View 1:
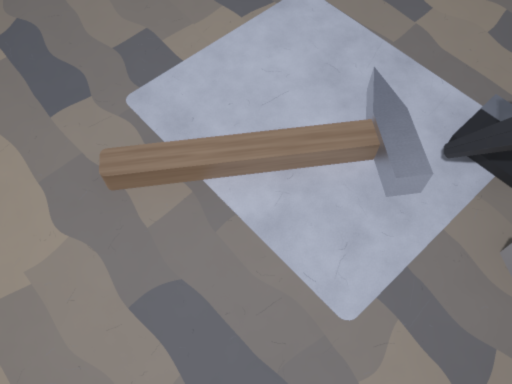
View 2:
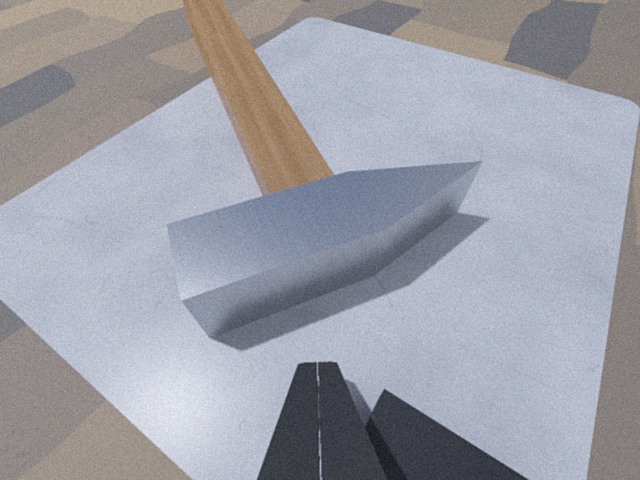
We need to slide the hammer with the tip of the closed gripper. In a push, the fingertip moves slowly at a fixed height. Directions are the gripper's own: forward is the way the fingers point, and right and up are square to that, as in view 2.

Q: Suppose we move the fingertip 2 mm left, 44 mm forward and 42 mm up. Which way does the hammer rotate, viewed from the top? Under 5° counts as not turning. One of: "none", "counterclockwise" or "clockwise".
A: none

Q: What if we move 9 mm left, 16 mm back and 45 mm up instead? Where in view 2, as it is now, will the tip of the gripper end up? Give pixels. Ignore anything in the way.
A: (276, 237)
